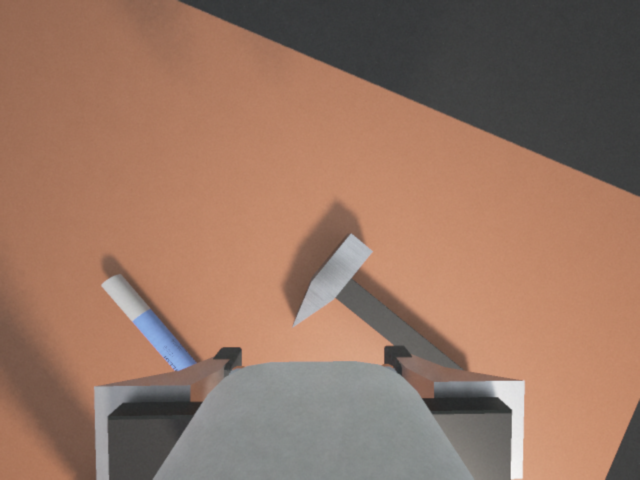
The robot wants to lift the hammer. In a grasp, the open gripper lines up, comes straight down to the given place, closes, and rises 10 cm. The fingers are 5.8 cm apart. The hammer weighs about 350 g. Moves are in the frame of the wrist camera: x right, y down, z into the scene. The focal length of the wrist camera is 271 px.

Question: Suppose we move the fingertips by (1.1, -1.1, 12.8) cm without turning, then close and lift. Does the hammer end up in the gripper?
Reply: Yes
